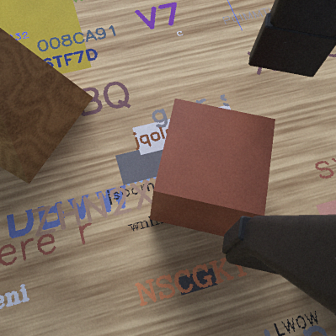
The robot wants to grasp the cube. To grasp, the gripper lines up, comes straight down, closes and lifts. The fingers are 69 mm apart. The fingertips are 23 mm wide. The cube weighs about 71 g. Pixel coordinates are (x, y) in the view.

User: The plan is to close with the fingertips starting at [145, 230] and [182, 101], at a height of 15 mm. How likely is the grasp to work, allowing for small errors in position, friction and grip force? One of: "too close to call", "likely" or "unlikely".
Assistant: likely
